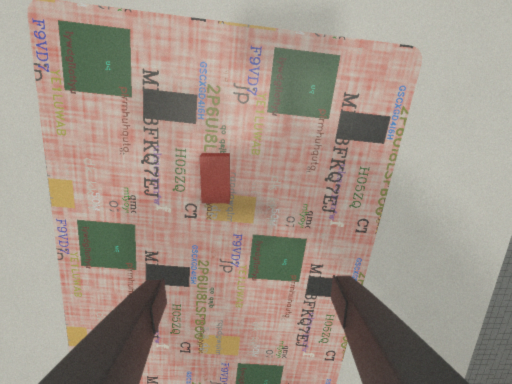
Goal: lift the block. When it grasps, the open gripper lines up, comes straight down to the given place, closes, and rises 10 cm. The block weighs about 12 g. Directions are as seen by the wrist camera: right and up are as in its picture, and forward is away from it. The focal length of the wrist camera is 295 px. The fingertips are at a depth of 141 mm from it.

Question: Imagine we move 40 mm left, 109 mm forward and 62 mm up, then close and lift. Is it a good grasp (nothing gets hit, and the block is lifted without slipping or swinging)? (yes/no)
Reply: yes

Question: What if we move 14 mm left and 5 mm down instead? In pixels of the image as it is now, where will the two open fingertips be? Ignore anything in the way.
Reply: (136, 300) and (303, 296)

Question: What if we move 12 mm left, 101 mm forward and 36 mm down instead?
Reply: (188, 292) and (285, 290)

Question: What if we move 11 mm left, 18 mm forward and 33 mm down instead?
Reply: (156, 340) and (303, 336)

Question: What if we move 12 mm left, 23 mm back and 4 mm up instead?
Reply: (117, 300) and (315, 295)

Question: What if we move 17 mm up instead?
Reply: (165, 254) and (331, 250)

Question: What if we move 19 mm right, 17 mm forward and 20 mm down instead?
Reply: (211, 318) and (358, 314)
